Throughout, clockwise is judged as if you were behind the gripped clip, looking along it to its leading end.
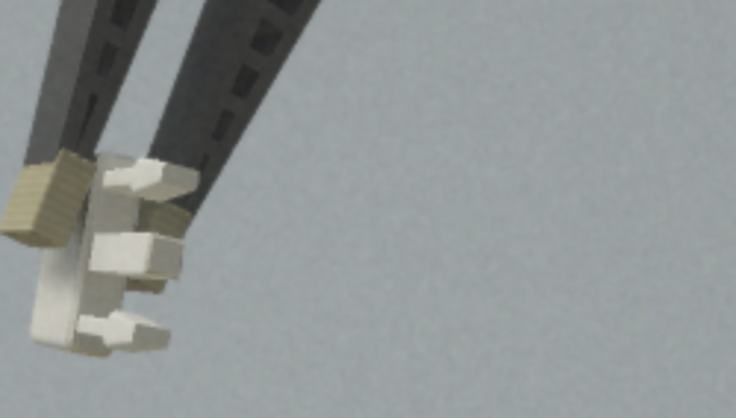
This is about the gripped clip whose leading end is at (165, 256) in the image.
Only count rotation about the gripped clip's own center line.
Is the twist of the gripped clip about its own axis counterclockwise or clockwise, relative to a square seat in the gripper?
Clockwise

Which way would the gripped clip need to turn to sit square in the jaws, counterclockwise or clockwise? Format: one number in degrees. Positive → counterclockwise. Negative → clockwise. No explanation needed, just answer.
12.2
